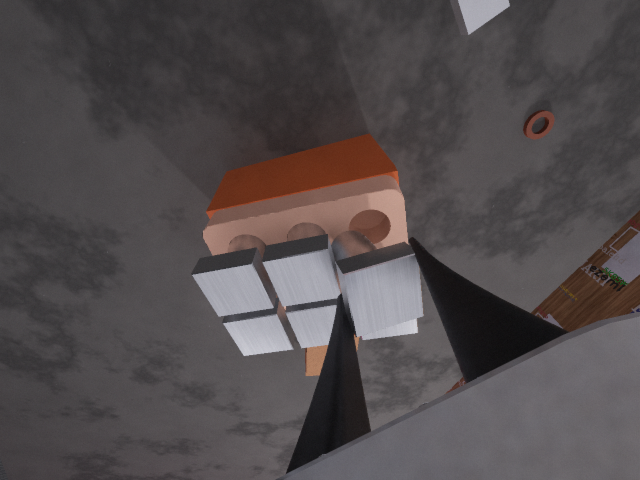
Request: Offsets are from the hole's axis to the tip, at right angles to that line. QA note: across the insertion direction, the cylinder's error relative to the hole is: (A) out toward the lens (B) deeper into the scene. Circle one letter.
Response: B
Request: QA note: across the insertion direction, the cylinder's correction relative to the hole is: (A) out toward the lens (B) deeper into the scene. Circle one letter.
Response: A
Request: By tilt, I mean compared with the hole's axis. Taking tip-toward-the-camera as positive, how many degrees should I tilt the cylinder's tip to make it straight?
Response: 11.6 degrees
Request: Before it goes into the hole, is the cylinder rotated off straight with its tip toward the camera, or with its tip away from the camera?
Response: It's rotated with its tip away from the camera.
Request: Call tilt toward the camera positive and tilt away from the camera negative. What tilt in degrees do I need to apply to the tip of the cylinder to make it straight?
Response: +11.6°
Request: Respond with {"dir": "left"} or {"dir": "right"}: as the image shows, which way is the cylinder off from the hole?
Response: {"dir": "left"}
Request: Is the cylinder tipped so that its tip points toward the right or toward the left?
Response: Its tip points toward the left.
